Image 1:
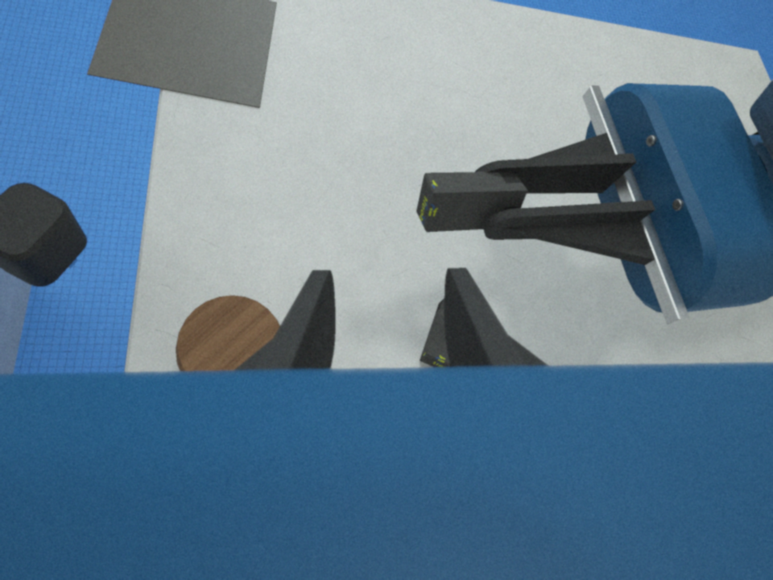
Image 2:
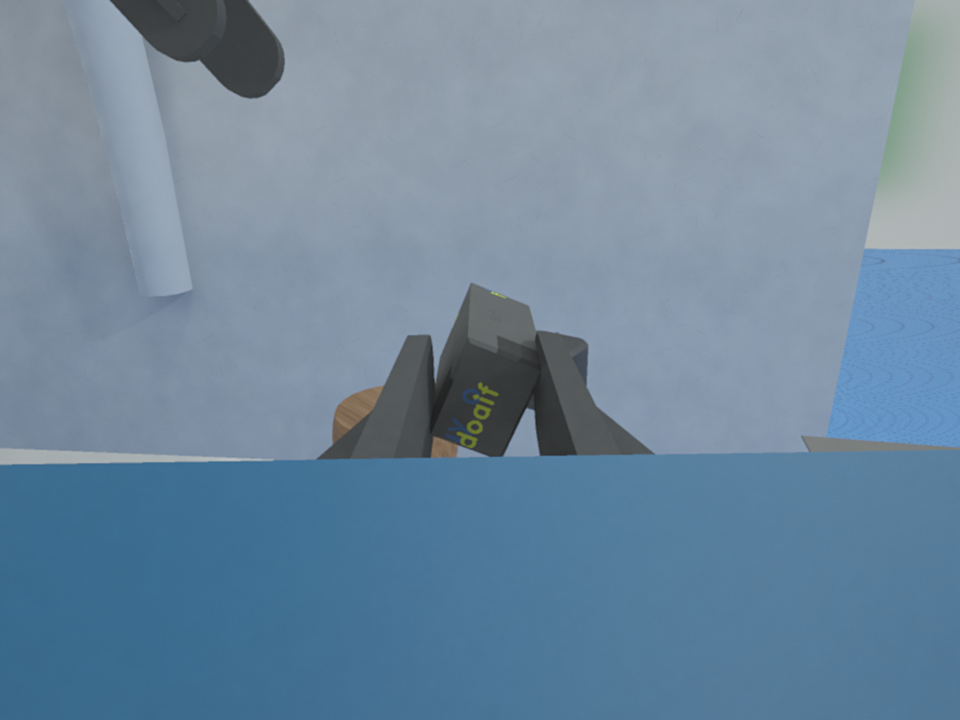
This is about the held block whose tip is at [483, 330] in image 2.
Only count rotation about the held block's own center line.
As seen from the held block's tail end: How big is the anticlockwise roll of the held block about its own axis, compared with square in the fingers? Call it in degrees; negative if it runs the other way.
-23
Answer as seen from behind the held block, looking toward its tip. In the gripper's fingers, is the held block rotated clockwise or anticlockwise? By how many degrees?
23° clockwise
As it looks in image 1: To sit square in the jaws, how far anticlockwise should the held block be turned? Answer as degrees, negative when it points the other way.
-23
